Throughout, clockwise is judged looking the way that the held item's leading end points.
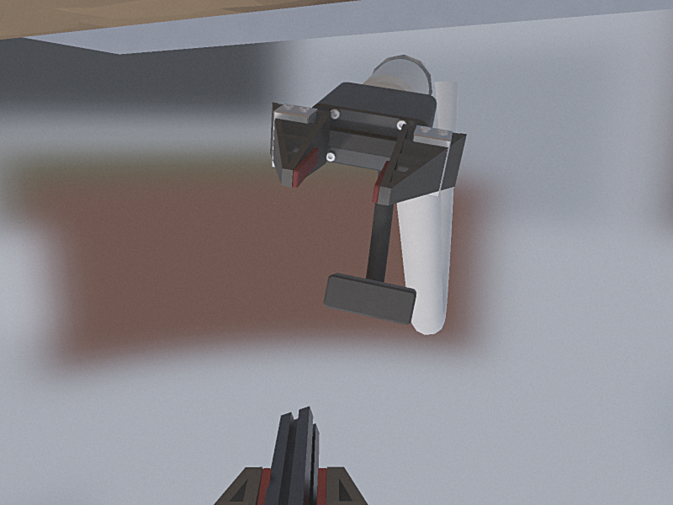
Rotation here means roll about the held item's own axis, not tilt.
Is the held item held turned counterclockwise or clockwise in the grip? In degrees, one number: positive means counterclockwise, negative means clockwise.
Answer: 18
